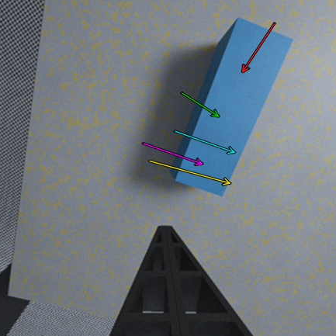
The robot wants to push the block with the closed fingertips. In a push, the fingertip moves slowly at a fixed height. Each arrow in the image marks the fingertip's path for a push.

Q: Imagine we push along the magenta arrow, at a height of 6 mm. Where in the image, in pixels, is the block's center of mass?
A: (220, 117)

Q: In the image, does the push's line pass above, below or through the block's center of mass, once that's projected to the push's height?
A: Below it

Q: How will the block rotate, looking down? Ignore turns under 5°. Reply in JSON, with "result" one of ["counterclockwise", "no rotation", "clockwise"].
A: {"result": "counterclockwise"}
